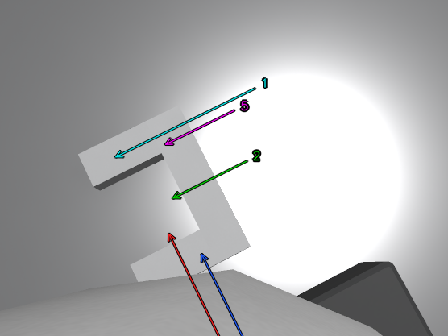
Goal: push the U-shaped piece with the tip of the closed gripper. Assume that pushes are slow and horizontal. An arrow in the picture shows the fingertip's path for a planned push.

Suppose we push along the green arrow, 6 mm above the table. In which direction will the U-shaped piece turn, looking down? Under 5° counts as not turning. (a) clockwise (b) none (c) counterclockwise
b
